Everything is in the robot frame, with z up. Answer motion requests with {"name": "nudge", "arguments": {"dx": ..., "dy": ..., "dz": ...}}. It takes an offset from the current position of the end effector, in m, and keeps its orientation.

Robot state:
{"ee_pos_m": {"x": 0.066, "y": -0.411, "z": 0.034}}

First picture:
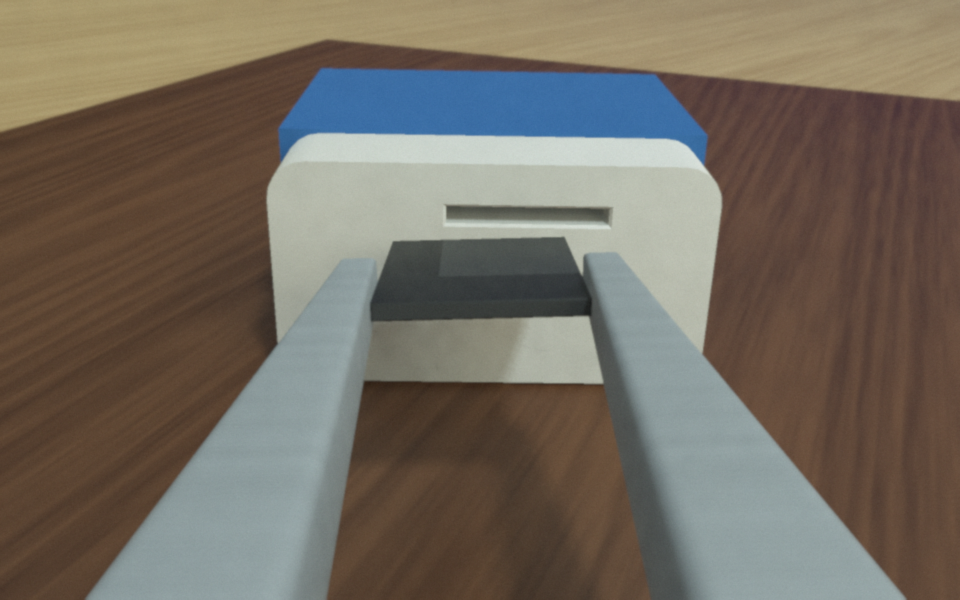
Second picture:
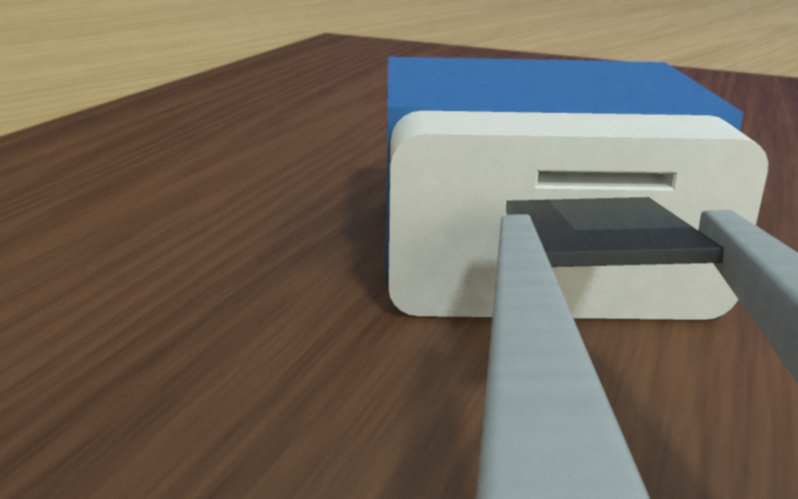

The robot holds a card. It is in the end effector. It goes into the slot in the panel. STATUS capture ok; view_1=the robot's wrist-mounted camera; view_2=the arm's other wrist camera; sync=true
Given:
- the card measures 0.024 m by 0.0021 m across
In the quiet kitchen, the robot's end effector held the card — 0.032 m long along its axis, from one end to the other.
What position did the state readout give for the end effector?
{"x": 0.066, "y": -0.411, "z": 0.034}
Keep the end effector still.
{"name": "nudge", "arguments": {"dx": 0.000, "dy": 0.000, "dz": 0.000}}
